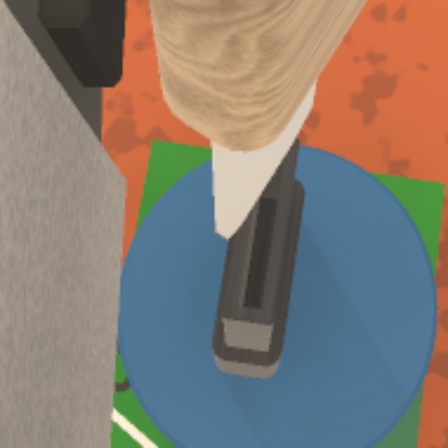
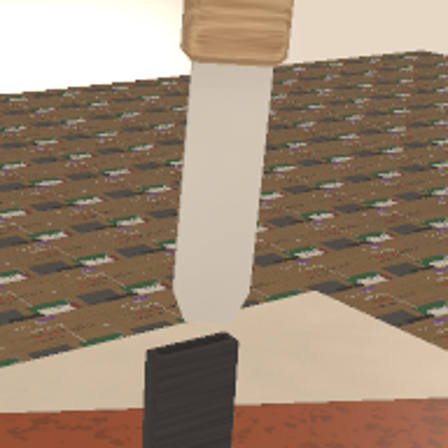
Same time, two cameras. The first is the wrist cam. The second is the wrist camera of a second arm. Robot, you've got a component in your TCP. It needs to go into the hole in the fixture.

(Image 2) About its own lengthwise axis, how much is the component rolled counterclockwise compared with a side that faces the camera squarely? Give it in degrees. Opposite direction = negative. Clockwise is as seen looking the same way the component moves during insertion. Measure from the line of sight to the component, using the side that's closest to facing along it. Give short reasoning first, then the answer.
Across its tip, its midline runs from (184, 320) to (231, 321)
Square to the camera, that would run from (184, 318) to (232, 323)
So it's rolled about 11° counterclockwise
Final answer: 11

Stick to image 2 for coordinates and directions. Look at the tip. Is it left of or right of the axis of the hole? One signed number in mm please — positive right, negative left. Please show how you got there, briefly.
Tip at (208, 321), hole at (193, 344)
Gap along the axis ≈ 5.1 mm
Pushed straight in, it lands at (207, 340)
Its miss has a component of 13.7 px right
Scale that way ≈ 4.15 px/mm
Offset = 13.7 / 4.15 = 3.3 mm
Final answer: 3.3

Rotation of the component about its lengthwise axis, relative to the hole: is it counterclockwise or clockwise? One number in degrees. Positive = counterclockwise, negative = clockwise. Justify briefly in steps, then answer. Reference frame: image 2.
Across its tip, its midline runs from (184, 320) to (231, 321)
Matched to the hole, that would run from (187, 324) to (228, 317)
So it's rolled about 24° clockwise
Final answer: -24

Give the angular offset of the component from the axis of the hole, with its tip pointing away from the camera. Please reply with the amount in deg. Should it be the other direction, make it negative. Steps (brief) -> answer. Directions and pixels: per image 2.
If it were straight, the component would be seen about 64° from end-on
It's seen about 66° from end-on
Its tail end leans 66 - 64 = 2° away from the camera, so its tip points towards the camera
Final answer: -2

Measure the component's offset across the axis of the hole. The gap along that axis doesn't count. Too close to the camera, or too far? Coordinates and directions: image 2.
Too far.

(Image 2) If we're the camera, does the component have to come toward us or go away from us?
toward us
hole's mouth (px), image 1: (262, 225)
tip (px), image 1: (263, 182)
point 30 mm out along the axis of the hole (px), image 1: (265, 182)
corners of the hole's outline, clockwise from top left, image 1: (263, 145), (285, 148), (261, 309), (237, 305)
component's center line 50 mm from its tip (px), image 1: (273, 67)
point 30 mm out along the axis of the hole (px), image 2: (199, 228)
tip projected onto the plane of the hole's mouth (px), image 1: (263, 189)

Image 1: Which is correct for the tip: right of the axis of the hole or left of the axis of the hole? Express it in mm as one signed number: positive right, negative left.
0.0
